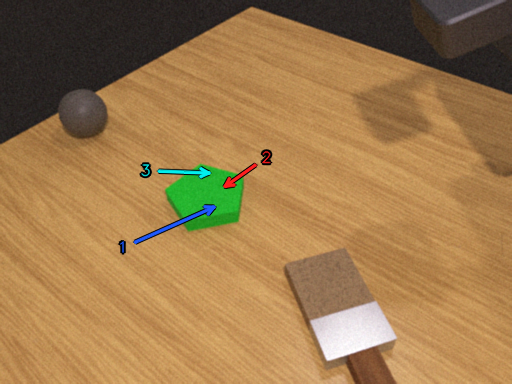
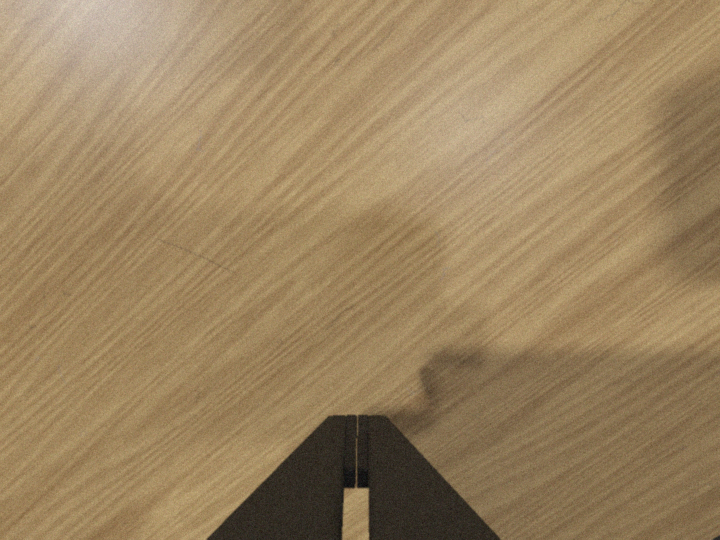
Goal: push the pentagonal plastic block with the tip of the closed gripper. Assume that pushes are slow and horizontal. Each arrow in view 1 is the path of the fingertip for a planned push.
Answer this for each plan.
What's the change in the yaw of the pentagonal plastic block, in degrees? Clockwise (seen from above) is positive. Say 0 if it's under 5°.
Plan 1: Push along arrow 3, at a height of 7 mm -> 27
